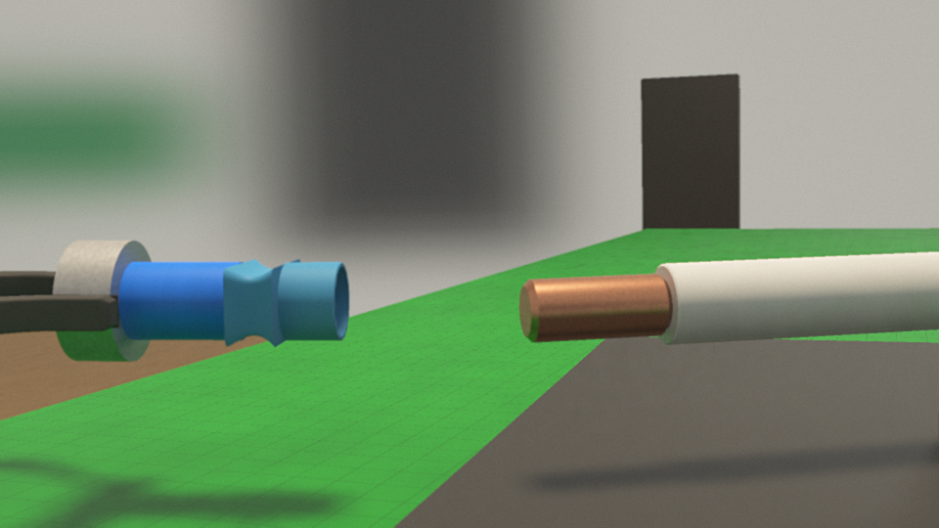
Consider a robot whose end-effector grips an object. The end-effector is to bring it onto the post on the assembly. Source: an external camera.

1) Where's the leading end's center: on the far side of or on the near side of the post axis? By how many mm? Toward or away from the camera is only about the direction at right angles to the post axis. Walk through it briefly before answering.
Leading end at (342, 301), post at (524, 311)
Gap along the axis ≈ 56.8 mm
Pushed straight on, it lands at (522, 293)
Its miss has a component of 1.4 px to the far side
Scale that way ≈ 0.73 px/mm
Offset = 1.4 / 0.73 = 1.9 mm
Final answer: far side, 1.9 mm

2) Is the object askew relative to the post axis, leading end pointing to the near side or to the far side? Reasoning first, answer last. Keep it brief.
If it were straight, the object would be seen about 86° from end-on
It's seen about 102° from end-on
Its back end leans 102 - 86 = 16° to the far side, so its leading end points to the near side
Final answer: near side

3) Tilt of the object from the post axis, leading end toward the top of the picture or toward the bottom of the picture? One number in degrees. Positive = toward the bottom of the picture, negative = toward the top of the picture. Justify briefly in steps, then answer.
Leading end at (342, 301)
50 mm back along its center line: (183, 301)
If it were straight, that would be at (174, 309)
The difference has a component of 8.3 px toward the top of the picture
At about 3.29 px/mm, that's 8.3 / 3.29 = 2.5 mm
Its back end leans asin(2.5 / 50) = 3° that way, so its leading end points toward the bottom of the picture
Final answer: 3

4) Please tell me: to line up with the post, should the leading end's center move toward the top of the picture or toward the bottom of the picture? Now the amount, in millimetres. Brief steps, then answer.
Leading end at (342, 301), post at (524, 311)
Gap along the axis ≈ 56.8 mm
Pushed straight on, it lands at (522, 293)
Its miss has a component of 18.4 px toward the top of the picture
Scale that way ≈ 3.18 px/mm
Offset = 18.4 / 3.18 = 5.8 mm
Final answer: down, 5.8 mm
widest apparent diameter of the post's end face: 51 px
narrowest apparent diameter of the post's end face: 12 px
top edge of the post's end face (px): (523, 285)
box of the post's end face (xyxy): [519, 285, 531, 336]
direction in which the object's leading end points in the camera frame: [1.00, 0.00, -0.09]
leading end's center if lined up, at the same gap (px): (343, 320)
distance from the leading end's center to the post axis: 6.1 mm
